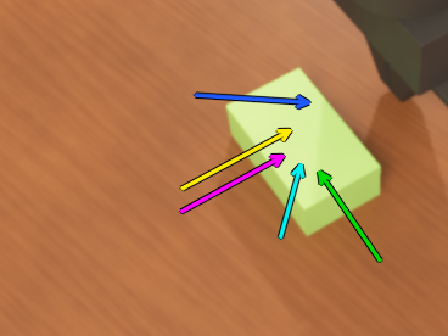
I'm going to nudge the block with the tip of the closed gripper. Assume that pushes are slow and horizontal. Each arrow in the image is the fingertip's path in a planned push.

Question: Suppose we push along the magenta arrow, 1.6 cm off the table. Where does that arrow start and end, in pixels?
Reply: From (181, 211) to (282, 156)

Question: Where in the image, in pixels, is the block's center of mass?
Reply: (303, 149)

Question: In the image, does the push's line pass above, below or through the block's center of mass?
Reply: Through it

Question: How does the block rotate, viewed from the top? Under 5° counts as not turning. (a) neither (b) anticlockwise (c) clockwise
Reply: a
